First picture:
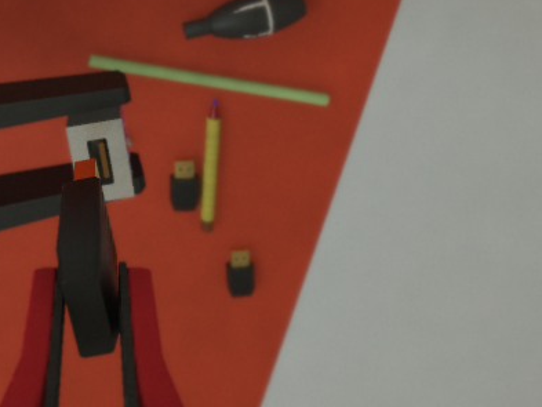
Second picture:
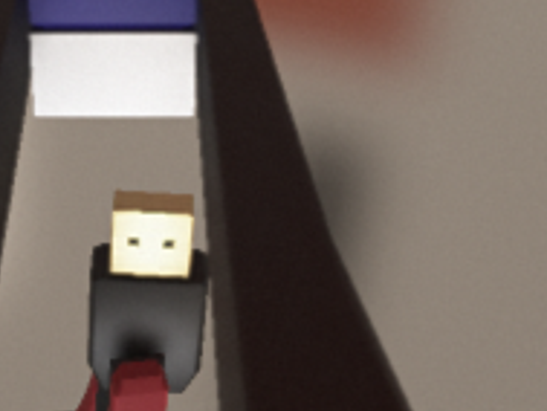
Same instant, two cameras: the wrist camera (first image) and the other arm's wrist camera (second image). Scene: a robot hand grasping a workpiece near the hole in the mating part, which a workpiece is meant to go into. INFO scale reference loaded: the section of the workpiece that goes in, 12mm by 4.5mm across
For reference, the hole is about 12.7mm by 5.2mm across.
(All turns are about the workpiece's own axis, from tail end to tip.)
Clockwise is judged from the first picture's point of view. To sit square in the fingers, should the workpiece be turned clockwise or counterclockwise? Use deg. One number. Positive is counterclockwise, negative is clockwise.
-12
